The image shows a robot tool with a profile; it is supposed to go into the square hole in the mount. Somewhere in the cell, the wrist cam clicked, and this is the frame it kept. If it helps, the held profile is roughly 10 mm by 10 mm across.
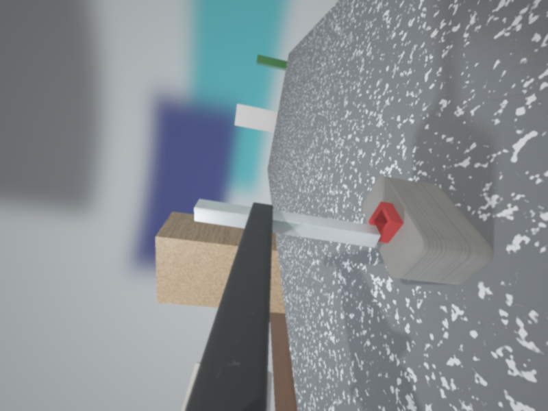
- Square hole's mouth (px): (378, 221)
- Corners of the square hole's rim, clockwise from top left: (380, 209), (386, 221), (377, 233), (372, 221)
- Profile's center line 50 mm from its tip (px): (294, 224)
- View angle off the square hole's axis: 58°
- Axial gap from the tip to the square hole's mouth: 1.2 mm
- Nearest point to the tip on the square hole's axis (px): (377, 221)
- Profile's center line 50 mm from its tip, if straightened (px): (295, 225)
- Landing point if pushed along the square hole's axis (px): (376, 236)

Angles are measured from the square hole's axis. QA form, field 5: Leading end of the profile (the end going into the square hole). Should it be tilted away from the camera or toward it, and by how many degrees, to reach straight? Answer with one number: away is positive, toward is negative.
6°

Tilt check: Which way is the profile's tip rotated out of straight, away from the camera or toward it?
The tip is rotated 6° toward the camera.

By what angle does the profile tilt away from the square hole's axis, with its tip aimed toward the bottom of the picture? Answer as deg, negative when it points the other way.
1
